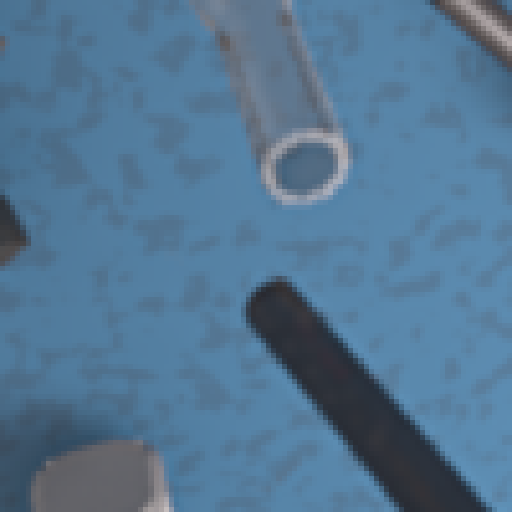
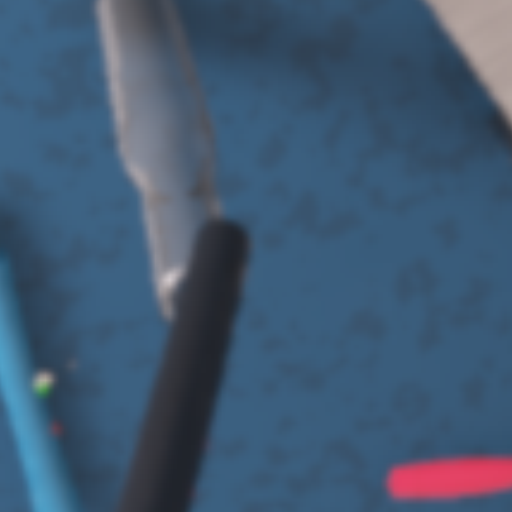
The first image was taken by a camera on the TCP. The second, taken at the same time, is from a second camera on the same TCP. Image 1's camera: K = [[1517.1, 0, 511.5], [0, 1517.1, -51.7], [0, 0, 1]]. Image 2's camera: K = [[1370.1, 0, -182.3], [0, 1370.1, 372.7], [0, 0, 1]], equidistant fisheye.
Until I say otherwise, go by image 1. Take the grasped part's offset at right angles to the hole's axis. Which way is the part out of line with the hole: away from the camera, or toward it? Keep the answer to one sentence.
It is out of line away from the camera.
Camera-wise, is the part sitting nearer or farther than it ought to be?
farther
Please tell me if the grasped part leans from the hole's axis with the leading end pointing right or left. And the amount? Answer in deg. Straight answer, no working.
left, 17 deg
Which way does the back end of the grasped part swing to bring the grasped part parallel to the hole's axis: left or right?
left
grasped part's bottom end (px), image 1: [270, 303]
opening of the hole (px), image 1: [306, 168]
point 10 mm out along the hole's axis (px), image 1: [326, 223]
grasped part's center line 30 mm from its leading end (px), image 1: [420, 481]
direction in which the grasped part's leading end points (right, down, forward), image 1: [-0.58, -0.39, 0.71]
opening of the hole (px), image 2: [202, 299]
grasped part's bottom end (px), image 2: [223, 242]
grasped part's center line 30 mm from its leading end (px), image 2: [174, 433]
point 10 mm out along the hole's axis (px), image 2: [211, 345]
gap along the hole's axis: 8.5 mm
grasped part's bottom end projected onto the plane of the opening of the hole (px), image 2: [214, 207]
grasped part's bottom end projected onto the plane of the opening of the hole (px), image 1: [255, 254]
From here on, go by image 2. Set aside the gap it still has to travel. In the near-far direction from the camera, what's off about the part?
It's too near the camera.
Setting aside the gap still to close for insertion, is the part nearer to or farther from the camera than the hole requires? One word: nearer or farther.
nearer
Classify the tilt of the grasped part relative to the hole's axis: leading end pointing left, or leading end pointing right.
right
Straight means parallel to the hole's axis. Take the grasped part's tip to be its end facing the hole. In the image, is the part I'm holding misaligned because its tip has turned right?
Yes
